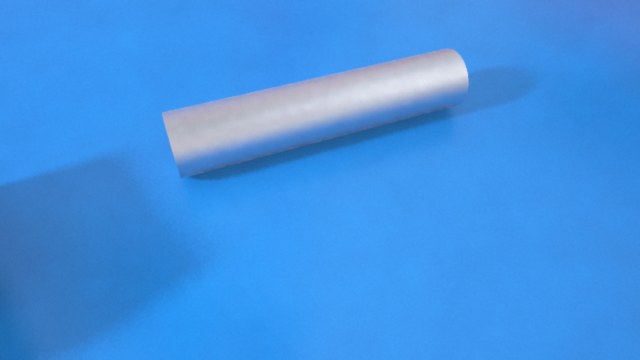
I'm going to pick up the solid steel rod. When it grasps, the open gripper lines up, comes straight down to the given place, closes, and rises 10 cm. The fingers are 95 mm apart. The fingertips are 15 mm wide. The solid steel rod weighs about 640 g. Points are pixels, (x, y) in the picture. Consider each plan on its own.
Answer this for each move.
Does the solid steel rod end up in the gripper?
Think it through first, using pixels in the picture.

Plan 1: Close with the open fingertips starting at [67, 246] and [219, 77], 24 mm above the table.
Way in: clear.
The fingers overlap it by 3 mm from their tips.
They meet a corner or a slope.
That's too steep for friction to hold.
Answer: No.

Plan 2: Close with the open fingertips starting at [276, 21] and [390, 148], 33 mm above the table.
Way in: clear.
Between the pads: nothing. They close 5 mm short of it.
Answer: No.
